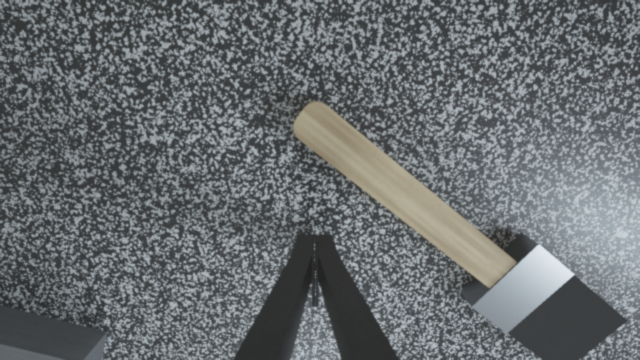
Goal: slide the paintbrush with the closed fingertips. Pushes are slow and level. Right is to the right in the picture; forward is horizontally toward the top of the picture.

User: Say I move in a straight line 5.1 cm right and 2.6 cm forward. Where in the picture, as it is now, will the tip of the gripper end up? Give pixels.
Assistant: [423, 194]

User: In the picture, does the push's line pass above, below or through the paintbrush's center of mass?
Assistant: Above it

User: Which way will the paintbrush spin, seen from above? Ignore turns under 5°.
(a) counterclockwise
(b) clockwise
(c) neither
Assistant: b
